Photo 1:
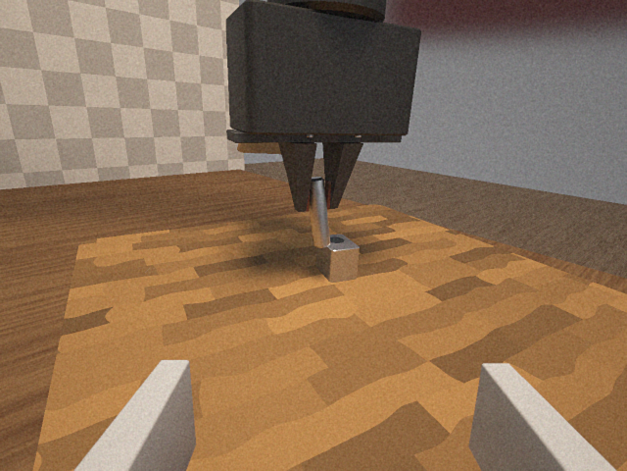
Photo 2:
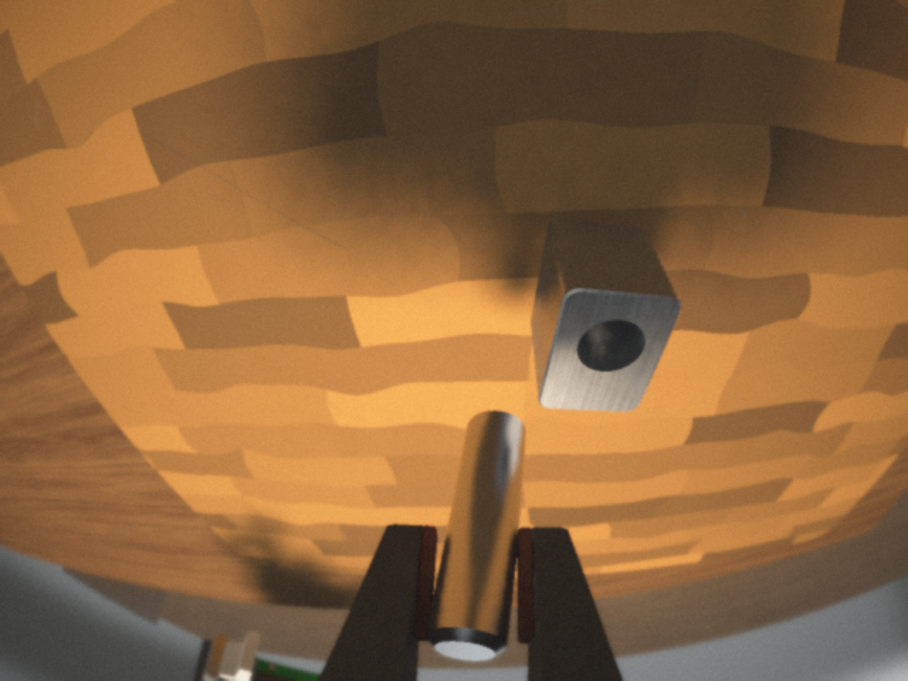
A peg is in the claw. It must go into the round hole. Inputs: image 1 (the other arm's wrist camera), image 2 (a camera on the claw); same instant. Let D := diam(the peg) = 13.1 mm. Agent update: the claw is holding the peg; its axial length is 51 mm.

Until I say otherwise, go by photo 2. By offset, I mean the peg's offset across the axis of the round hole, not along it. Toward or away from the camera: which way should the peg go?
Toward the camera

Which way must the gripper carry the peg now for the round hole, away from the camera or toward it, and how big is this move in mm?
Toward the camera, 14.6 mm.

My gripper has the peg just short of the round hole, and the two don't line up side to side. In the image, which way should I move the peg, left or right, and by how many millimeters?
Right, 26.3 mm

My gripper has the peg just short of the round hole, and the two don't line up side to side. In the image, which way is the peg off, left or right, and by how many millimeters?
Left, 26.3 mm

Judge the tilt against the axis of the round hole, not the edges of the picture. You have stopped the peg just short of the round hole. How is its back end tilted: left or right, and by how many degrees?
Left, 4°

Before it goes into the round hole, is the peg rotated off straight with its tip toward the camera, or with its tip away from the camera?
It's rotated with its tip away from the camera.

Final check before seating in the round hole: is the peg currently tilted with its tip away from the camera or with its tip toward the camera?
It is tilted with its tip 8° away from the camera.
